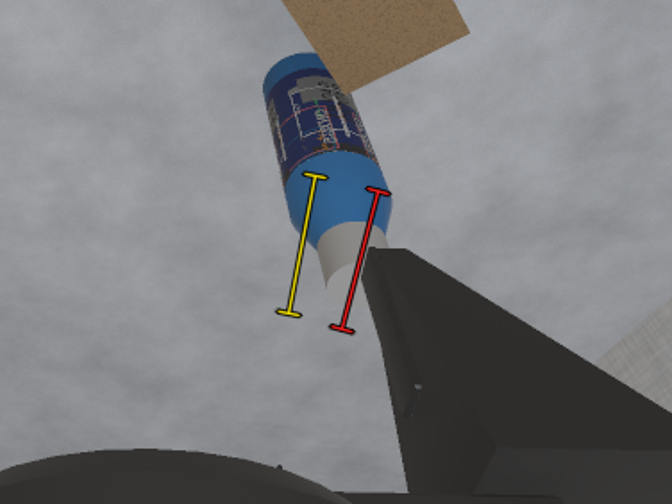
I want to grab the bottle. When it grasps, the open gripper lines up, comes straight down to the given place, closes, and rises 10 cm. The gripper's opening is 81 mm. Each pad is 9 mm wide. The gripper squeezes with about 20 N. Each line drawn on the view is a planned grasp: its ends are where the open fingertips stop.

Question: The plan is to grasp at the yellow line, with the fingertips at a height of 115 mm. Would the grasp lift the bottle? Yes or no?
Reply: No
